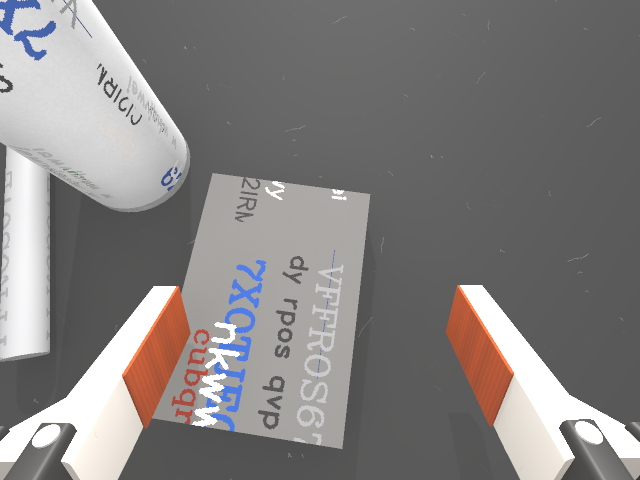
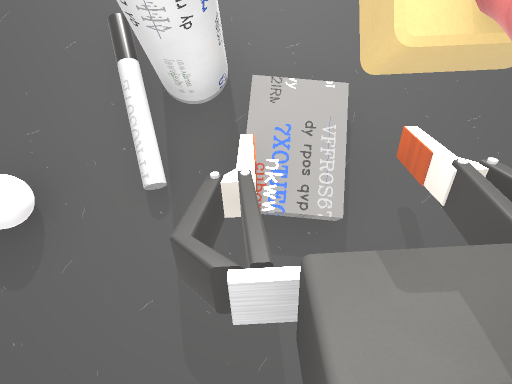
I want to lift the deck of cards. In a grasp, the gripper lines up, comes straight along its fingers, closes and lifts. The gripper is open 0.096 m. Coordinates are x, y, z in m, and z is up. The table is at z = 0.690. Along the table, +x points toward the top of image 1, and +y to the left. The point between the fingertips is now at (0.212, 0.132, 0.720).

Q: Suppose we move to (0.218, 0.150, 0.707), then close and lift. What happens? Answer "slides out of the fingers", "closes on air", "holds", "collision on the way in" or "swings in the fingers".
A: holds

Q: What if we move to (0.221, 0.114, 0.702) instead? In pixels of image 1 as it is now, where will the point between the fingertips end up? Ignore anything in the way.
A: (361, 291)

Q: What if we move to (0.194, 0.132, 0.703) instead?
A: (318, 358)

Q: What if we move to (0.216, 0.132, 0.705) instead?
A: (318, 302)
